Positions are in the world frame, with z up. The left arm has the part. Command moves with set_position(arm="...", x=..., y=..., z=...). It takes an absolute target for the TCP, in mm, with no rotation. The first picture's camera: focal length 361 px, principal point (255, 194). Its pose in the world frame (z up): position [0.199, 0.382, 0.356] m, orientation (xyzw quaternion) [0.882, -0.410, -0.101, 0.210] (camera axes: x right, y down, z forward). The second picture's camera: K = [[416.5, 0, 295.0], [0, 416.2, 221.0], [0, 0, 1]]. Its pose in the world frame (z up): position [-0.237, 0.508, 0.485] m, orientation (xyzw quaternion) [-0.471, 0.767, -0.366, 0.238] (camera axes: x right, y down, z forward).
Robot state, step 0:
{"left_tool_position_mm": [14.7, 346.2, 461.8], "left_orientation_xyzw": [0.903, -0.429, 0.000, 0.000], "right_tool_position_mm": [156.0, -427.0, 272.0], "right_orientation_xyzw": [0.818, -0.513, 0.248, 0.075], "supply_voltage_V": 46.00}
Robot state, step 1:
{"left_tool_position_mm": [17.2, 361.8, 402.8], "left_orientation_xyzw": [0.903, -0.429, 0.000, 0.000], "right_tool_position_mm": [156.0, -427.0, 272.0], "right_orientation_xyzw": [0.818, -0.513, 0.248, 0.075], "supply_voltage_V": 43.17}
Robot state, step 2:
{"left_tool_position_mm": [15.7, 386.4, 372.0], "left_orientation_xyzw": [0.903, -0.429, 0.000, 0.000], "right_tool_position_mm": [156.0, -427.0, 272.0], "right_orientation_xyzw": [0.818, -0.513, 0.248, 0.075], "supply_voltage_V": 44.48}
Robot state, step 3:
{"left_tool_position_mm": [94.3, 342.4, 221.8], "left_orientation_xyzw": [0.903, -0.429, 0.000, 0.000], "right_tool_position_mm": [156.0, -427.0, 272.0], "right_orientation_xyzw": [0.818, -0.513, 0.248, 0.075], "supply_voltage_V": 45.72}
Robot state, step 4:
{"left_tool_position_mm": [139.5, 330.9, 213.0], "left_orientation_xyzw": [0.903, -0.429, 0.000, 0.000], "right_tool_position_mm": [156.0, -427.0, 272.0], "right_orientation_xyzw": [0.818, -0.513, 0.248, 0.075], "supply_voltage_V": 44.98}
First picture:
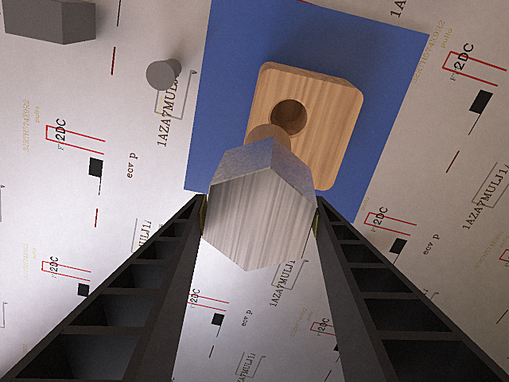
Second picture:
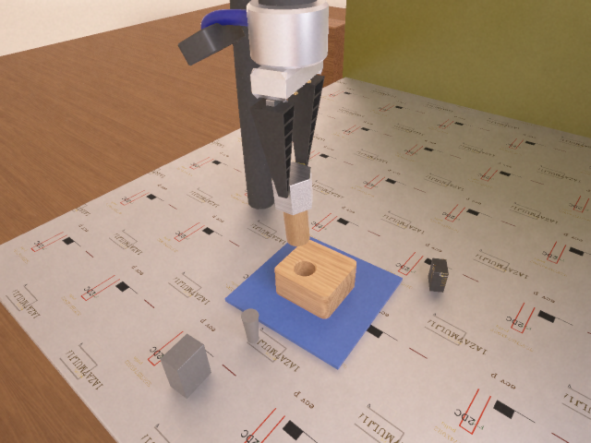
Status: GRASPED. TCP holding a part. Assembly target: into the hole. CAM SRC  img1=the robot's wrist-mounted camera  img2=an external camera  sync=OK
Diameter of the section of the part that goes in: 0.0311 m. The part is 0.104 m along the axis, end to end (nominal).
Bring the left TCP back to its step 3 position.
set_position(arm="left", x=94.3, y=342.4, z=221.8)
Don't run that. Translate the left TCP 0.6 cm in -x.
set_position(arm="left", x=133.5, y=330.9, z=213.0)
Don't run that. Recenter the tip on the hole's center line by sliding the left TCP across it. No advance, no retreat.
set_position(arm="left", x=151.8, y=315.5, z=213.0)
